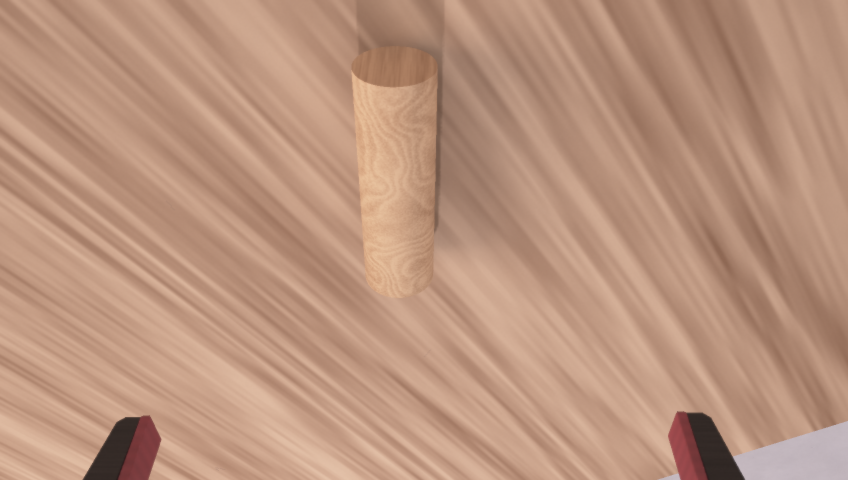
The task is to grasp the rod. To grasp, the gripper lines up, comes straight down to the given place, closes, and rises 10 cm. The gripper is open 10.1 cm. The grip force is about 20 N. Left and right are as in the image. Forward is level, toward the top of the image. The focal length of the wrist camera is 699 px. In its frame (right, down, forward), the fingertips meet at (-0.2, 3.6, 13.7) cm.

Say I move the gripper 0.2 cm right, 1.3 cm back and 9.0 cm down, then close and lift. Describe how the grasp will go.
It's held firmly, and lifts cleanly.

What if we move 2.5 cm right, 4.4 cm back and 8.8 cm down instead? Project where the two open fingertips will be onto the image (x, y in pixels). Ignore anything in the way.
(343, 275) and (648, 271)

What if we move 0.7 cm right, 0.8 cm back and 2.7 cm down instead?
(230, 347) and (664, 343)

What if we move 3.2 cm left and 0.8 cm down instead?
(13, 390) and (502, 386)
